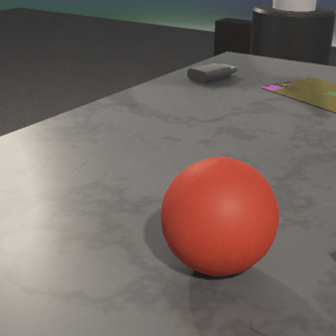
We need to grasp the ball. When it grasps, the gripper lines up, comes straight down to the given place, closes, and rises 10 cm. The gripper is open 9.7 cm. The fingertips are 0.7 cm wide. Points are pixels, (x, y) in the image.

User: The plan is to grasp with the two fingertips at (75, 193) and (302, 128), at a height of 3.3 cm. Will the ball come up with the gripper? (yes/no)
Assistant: no
